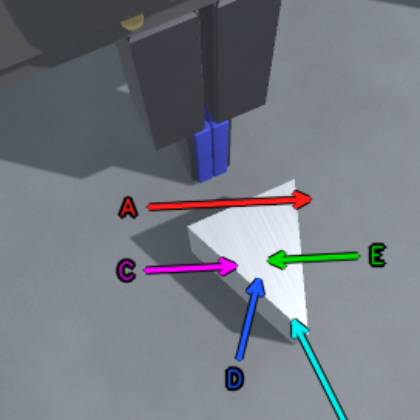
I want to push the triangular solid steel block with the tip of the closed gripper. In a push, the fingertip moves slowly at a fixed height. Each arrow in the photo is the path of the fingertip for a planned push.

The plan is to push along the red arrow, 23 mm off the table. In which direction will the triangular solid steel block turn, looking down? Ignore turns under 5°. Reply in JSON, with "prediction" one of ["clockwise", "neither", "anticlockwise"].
{"prediction": "clockwise"}
